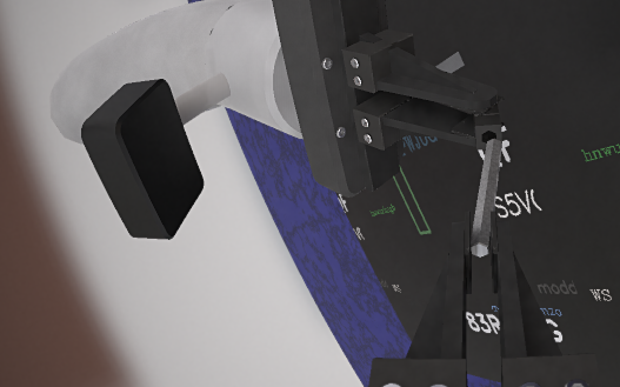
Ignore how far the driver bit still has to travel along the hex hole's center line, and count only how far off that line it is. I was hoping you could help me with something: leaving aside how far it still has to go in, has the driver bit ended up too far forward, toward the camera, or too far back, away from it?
forward

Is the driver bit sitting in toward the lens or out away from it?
in

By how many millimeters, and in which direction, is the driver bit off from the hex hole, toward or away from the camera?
1.5 mm toward the camera

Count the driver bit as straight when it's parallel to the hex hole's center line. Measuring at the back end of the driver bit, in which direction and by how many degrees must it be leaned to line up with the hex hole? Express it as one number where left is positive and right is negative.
-9°

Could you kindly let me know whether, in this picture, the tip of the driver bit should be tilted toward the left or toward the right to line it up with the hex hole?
The tip should be tilted toward the left.

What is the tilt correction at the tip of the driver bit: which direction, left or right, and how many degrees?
Left, 9°

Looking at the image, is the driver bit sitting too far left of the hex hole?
No
